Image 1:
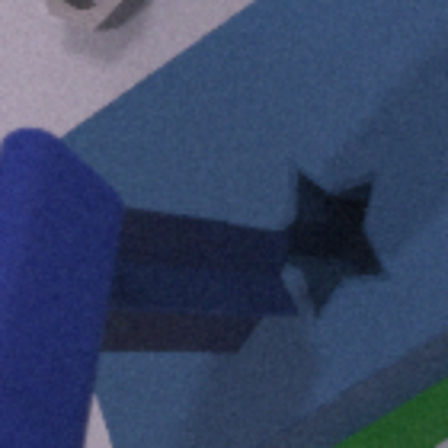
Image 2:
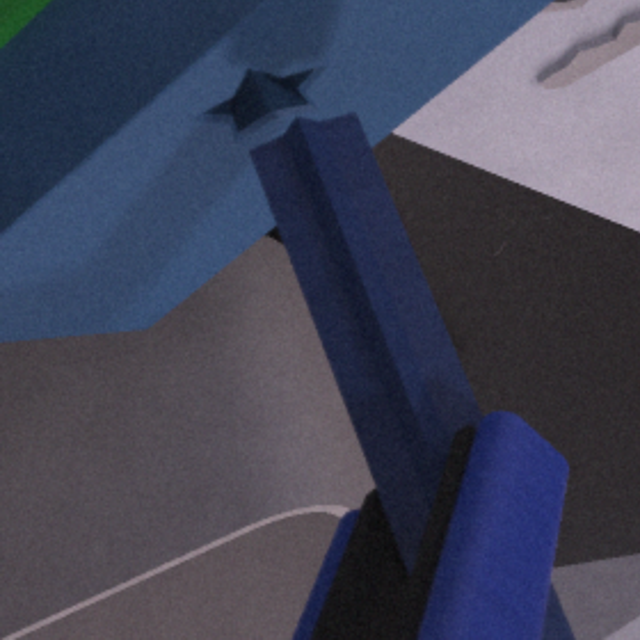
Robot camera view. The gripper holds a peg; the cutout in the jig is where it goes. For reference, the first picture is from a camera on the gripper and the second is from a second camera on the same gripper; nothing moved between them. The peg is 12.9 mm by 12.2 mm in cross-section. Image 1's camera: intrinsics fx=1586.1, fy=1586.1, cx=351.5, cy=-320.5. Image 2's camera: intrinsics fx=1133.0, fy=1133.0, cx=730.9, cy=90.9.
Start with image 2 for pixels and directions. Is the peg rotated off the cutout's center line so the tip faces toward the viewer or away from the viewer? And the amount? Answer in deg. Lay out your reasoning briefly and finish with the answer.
Tip at [305, 137]
30 mm back along its center line: [395, 363]
If it were straight, that would be at [407, 354]
The difference has a component of 2.5 px away from the viewer
At about 2.2 px/mm, that's 2.5 / 2.2 = 1.1 mm
Its tail end leans asin(1.1 / 30) = 2° that way, so its tip points toward the viewer
Final answer: Toward, 2°
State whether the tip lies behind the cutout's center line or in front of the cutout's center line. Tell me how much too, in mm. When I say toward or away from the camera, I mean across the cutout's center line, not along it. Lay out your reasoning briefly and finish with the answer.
Image 2: tip at [305, 137], cutout at [265, 101]
Image 1: tip at [249, 282], cutout at [323, 238]
Let g be the gap along the axis, d the offset away from image 2's camera, and s the offset to the right in image 2
s ≈ 2.6 mm
In image 2 it looks 5.8 mm out along the axis: 0.88 g + 0.47 d = 5.8
In image 1 it looks 4.7 mm across the axis (down is positive): -1.0 d - 0.09 s = 4.7
Solving: g = 9.2 mm, d = -4.9 mm
Final answer: In front, 4.9 mm
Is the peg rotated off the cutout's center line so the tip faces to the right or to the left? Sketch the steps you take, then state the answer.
Tip at [305, 137]
30 mm back along its center line: [395, 363]
If it were straight, that would be at [407, 354]
The difference has a component of 14.2 px to the left
At about 9.39 px/mm, that's 14.2 / 9.39 = 1.5 mm
Its tail end leans asin(1.5 / 30) = 3° that way, so its tip points to the right
Final answer: Right
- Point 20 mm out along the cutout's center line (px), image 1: [220, 231]
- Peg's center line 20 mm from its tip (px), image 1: [144, 273]
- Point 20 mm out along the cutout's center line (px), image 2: [326, 235]
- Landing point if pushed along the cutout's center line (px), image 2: [277, 76]
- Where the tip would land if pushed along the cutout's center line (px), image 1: [296, 283]
